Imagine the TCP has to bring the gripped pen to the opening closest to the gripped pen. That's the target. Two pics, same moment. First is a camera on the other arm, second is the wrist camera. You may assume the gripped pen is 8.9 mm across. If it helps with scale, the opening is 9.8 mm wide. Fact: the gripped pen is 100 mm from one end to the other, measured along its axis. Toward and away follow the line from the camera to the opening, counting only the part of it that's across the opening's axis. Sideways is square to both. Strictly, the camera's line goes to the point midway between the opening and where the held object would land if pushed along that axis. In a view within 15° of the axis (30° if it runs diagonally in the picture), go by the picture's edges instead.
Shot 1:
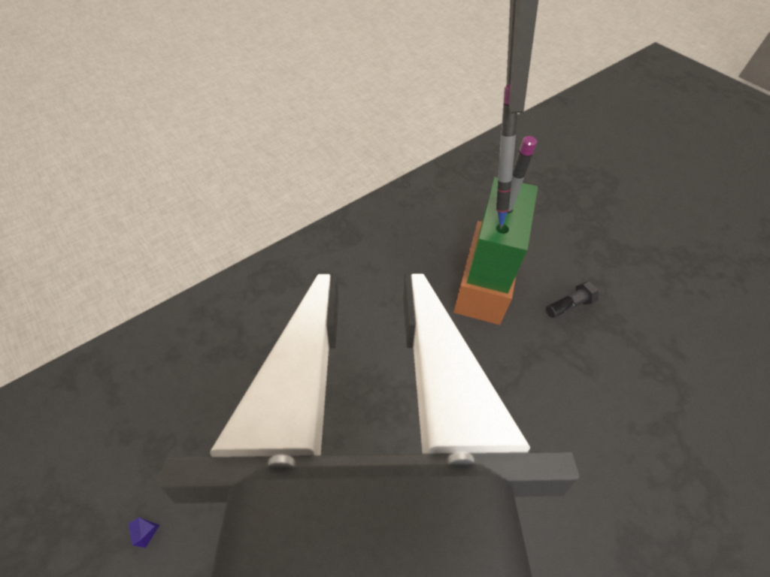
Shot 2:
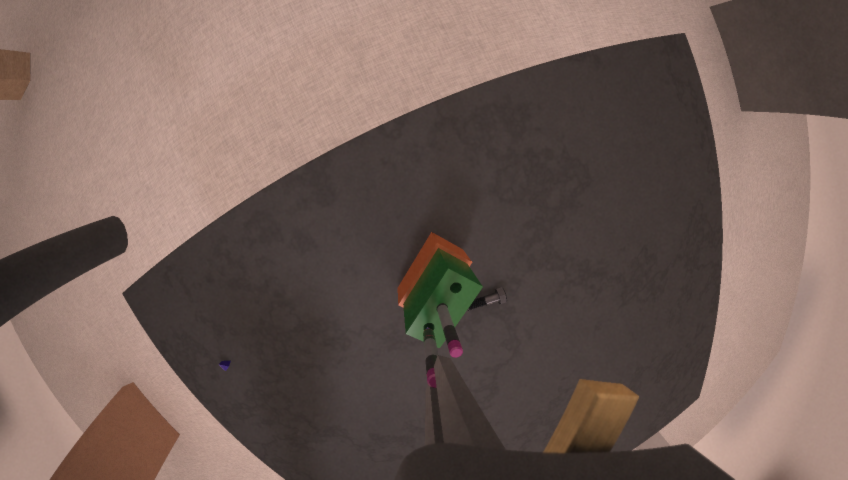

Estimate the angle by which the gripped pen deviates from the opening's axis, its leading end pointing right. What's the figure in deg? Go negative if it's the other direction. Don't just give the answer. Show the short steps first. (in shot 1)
Leading end at (501, 228)
50 mm back along its center line: (505, 165)
If it were straight, that would be at (519, 175)
The difference has a component of 15.9 px left
At about 1.57 px/mm, that's 15.9 / 1.57 = 10.1 mm
Its tail end leans asin(10.1 / 50) = 12° that way, so its leading end points right
Answer: 12

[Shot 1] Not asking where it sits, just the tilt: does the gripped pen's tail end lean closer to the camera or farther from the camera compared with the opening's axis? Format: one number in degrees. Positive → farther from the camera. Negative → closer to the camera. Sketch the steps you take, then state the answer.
If it were straight, the gripped pen would be seen about 45° from end-on
It's seen about 55° from end-on
Its tail end leans 55 - 45 = 10° farther from the camera, so its leading end points closer to the camera
Answer: 10
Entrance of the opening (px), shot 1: (502, 228)
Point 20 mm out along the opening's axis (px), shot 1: (509, 209)
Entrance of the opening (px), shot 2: (429, 327)
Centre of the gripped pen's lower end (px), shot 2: (427, 327)
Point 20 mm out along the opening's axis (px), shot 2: (431, 340)
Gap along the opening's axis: 0.3 mm
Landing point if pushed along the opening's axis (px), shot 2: (427, 327)
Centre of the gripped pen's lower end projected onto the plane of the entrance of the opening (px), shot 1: (500, 228)

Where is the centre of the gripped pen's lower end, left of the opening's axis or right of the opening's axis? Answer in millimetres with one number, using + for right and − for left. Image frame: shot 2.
-1.0
